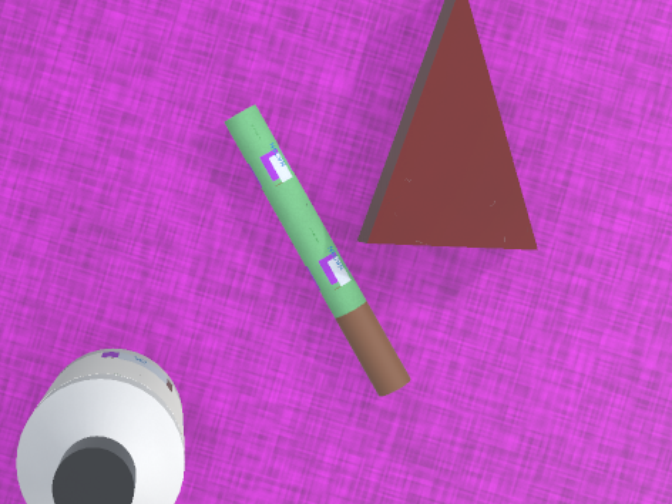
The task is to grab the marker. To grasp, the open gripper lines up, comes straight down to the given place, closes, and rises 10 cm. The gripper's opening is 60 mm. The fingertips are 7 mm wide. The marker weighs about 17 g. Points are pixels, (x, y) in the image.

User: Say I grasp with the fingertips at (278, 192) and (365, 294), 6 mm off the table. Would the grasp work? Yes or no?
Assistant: No
